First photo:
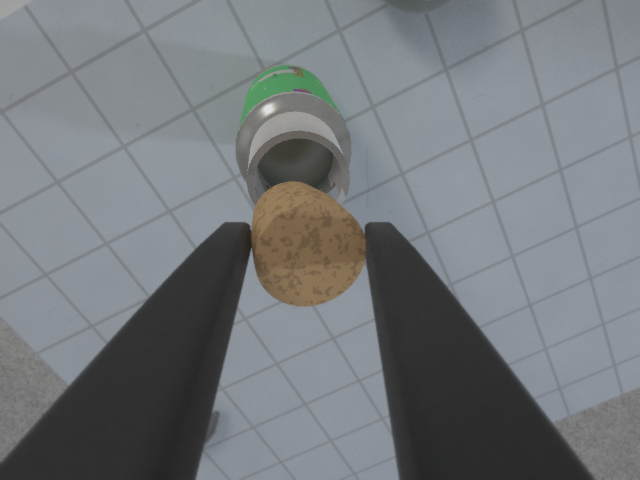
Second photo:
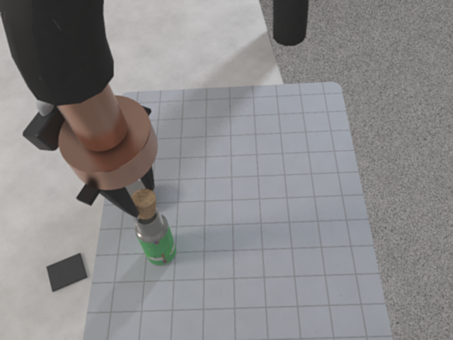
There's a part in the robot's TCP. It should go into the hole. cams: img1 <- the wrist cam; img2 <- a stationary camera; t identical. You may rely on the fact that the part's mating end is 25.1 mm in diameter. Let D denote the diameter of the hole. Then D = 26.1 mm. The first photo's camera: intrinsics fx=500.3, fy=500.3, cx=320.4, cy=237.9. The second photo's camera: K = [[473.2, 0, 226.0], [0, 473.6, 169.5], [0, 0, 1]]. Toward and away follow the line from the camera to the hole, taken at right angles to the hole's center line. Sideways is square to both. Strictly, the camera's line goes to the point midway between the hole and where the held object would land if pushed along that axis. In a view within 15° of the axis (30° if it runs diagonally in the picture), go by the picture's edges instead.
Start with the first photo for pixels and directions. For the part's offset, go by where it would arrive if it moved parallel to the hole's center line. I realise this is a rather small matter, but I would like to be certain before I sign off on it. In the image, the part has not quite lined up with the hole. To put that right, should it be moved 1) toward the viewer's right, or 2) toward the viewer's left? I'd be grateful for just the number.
1

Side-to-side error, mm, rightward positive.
-4 mm

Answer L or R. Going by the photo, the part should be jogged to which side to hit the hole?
R

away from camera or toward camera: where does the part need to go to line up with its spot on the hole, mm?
toward camera, 5 mm

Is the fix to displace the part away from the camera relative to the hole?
No

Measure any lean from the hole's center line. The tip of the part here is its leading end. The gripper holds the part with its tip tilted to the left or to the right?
The tip is tilted to the left.

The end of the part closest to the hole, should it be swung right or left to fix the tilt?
It should be swung right.

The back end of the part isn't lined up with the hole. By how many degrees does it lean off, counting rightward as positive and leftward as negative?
+9.7°
